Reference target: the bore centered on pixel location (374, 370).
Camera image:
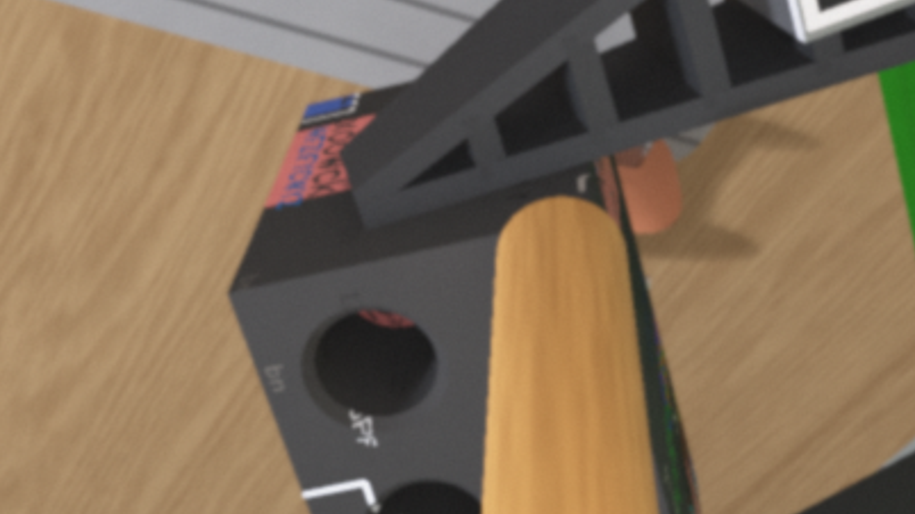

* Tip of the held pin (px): (561, 256)
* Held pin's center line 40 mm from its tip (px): (569, 505)
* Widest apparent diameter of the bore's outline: 125 px
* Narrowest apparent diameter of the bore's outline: 106 px
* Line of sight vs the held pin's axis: 26°
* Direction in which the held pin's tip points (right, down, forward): [-0.01, -0.36, 0.93]
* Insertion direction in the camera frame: [0.01, -0.39, 0.92]
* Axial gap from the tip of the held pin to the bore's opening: 2.6 mm
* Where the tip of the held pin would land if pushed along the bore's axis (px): (561, 243)
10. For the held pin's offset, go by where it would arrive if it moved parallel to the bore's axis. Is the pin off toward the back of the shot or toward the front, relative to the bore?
Toward the front
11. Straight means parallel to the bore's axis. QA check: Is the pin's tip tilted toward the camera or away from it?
The tip is tilted 2° away from the camera.
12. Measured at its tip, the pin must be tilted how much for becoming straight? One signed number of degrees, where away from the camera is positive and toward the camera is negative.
-2°
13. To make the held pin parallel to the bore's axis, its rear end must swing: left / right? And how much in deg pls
Left, 1°
